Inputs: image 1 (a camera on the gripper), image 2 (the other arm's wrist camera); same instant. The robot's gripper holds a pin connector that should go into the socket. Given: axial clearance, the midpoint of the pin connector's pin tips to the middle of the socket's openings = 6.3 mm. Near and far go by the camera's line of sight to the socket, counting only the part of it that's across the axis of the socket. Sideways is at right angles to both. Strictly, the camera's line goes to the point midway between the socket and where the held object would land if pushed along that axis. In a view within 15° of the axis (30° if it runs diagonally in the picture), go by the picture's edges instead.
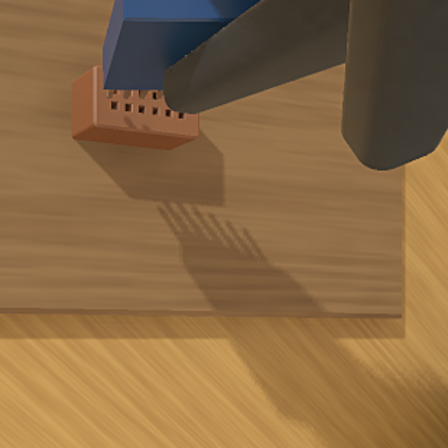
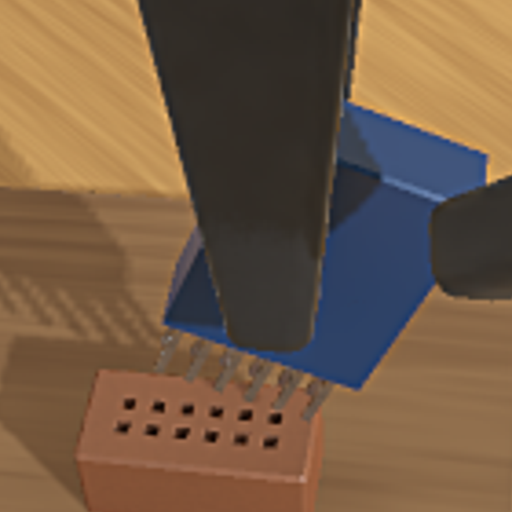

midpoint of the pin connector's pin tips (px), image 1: [150, 88]
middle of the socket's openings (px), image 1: [149, 102]
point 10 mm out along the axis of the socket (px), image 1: [183, 83]
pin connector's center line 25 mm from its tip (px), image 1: [184, 17]
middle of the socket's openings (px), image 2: [198, 421]
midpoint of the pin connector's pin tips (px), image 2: [235, 380]
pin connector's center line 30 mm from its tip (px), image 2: [372, 150]
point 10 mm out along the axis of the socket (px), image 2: [189, 347]
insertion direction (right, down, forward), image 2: [0.09, 0.54, 0.84]
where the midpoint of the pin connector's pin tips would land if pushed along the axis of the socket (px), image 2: [239, 425]
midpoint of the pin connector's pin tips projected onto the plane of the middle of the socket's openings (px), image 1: [130, 99]
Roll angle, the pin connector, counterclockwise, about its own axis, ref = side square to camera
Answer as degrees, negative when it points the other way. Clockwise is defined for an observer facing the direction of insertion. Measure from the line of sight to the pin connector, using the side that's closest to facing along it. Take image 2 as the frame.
15
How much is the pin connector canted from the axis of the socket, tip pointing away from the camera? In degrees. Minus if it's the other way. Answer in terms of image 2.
7
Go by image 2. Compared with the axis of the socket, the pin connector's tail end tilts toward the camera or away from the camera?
toward
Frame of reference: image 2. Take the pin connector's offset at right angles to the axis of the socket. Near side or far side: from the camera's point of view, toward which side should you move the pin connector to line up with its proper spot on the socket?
Far side
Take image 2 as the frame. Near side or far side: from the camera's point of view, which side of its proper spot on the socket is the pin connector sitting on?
Near side
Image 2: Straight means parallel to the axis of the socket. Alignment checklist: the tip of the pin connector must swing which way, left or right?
right
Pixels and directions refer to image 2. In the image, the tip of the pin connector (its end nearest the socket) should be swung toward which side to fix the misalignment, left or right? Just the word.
right
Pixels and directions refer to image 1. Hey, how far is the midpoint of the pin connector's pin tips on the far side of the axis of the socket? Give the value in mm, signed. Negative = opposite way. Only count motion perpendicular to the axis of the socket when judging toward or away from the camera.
-3.0
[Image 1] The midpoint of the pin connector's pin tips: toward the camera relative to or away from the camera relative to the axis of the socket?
toward
